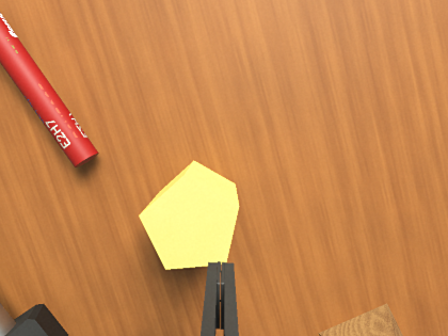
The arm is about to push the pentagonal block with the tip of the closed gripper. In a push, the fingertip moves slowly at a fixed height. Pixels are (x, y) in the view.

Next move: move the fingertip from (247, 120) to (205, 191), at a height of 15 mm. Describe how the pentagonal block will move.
It slides along with almost no turn.

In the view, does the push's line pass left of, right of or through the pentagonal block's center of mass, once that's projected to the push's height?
Through it

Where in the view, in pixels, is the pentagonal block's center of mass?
(195, 211)
